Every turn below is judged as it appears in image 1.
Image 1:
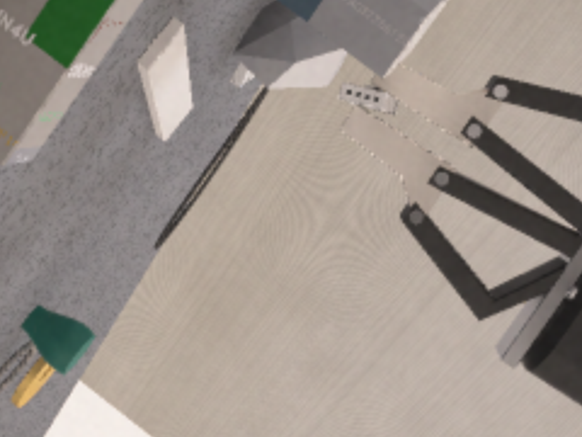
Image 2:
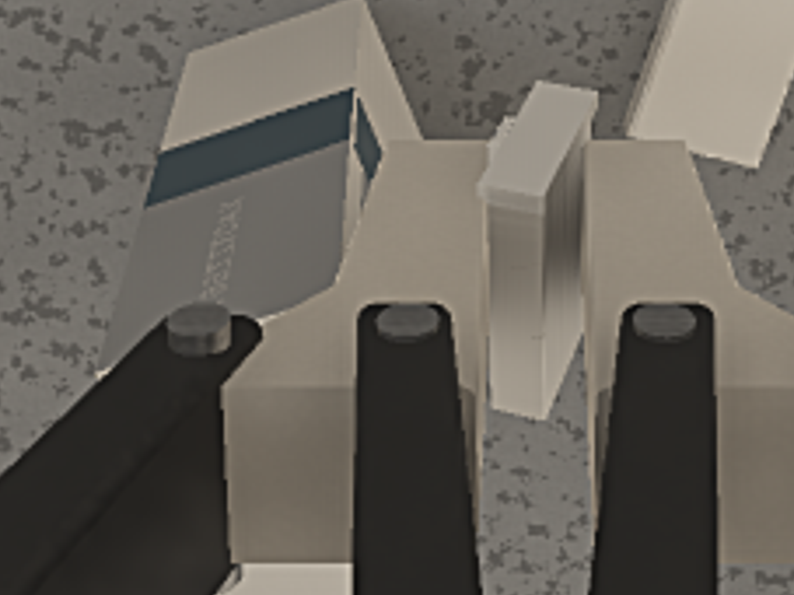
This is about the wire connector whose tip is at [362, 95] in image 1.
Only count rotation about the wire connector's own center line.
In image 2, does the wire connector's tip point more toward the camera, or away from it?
Away

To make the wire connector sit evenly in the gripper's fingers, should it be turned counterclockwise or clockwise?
Clockwise

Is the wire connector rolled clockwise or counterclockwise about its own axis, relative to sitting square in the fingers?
Counterclockwise
